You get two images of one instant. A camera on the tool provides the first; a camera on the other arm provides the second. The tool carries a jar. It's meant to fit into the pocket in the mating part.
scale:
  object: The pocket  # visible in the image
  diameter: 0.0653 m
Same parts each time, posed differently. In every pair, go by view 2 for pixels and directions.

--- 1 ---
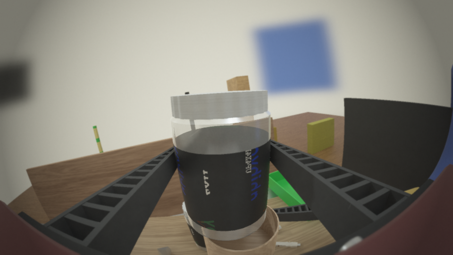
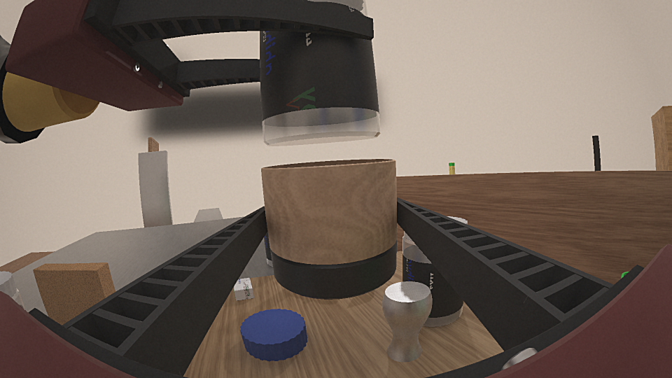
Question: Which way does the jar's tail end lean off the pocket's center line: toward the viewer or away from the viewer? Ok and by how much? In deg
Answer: 0.4 degrees toward

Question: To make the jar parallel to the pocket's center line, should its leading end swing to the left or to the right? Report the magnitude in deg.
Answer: 0.8 degrees left

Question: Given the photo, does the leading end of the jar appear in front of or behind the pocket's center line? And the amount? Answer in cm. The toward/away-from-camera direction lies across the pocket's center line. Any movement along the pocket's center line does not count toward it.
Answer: 1.05 cm behind

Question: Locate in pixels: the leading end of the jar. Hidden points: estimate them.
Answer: (322, 141)

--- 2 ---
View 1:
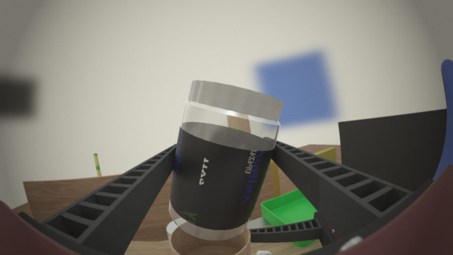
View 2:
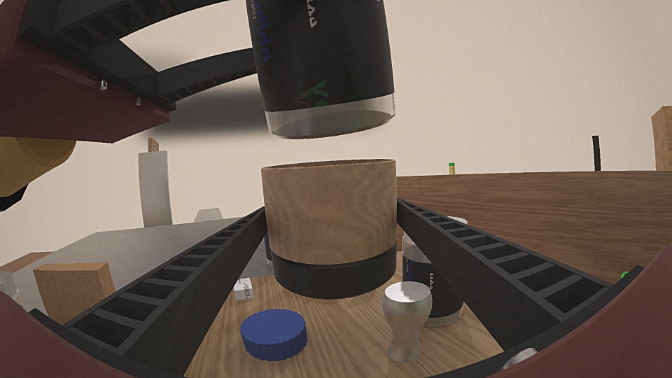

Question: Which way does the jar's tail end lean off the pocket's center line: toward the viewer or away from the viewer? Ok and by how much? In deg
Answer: 18.7 degrees toward

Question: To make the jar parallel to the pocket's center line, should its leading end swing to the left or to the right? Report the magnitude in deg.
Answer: 5.0 degrees left

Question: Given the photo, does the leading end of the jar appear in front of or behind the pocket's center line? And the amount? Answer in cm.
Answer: 0.06 cm in front

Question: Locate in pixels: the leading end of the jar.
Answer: (332, 121)

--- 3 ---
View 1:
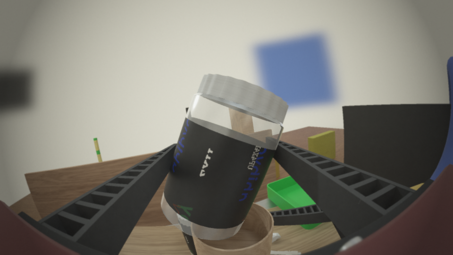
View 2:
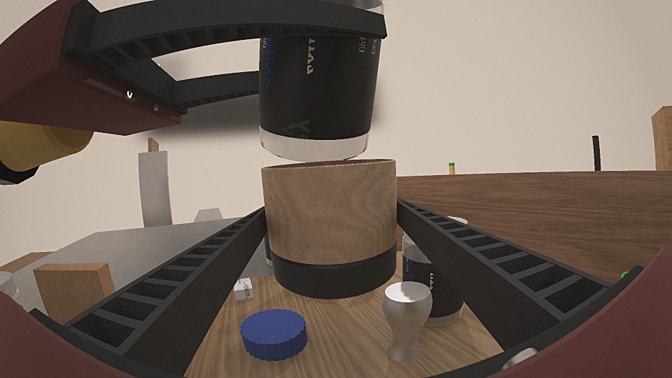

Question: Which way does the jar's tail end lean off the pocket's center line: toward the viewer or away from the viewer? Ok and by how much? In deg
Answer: 23.0 degrees toward

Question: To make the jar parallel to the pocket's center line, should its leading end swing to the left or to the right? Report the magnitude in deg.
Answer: 6.5 degrees right

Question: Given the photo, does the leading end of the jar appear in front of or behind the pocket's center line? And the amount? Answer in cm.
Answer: 2.24 cm behind

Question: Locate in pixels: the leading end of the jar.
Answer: (313, 141)

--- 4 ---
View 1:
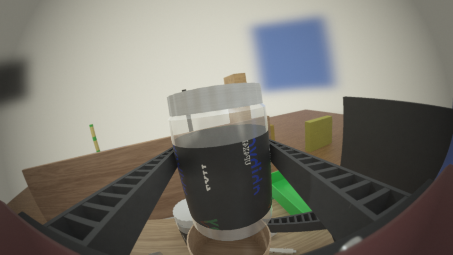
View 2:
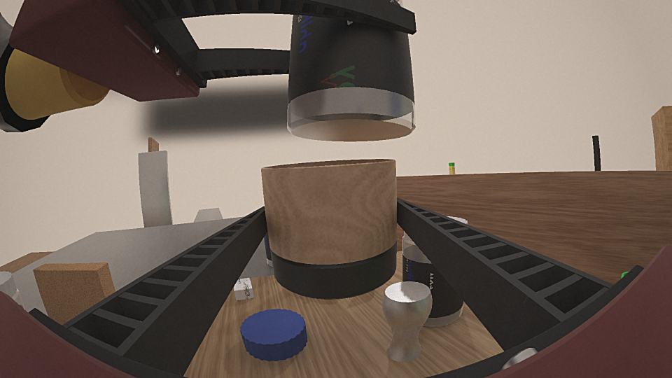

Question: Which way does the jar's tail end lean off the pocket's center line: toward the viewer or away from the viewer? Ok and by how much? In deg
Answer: 5.4 degrees away

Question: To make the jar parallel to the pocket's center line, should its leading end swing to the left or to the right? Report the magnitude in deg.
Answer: 3.1 degrees right

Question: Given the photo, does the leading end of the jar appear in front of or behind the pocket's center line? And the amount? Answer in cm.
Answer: 0.10 cm in front

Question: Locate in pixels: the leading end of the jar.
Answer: (351, 133)

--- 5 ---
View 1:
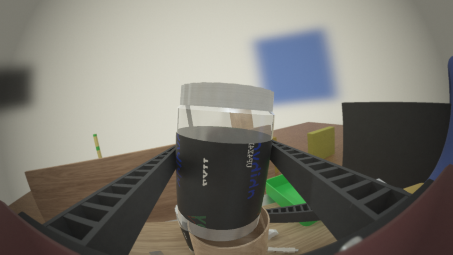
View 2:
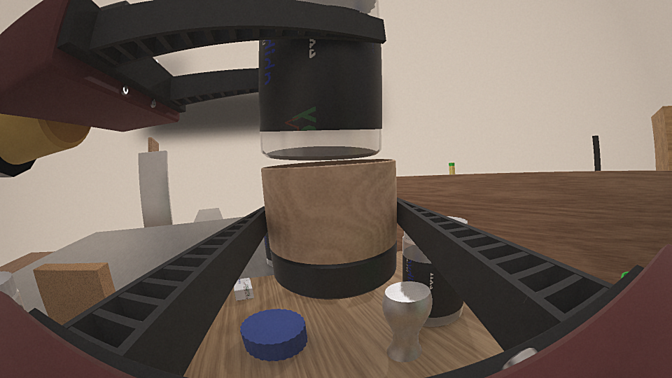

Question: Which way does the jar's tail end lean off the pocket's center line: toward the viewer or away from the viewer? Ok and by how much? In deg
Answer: 7.7 degrees toward

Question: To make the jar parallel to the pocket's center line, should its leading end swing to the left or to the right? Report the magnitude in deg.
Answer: 2.4 degrees right

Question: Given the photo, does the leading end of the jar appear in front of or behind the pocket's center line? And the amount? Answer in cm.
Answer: 0.69 cm behind

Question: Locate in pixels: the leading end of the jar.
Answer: (321, 151)

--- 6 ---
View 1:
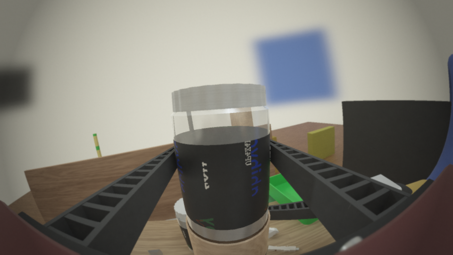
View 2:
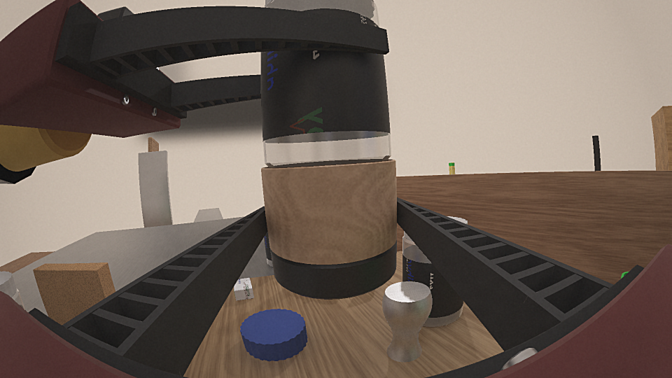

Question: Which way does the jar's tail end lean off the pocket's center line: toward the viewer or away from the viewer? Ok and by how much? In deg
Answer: 0.0 degrees

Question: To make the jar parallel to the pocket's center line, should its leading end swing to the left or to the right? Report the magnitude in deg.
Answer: 0.0 degrees

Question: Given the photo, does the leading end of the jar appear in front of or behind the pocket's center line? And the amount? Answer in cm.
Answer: 0.00 cm

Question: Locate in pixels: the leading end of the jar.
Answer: (328, 162)
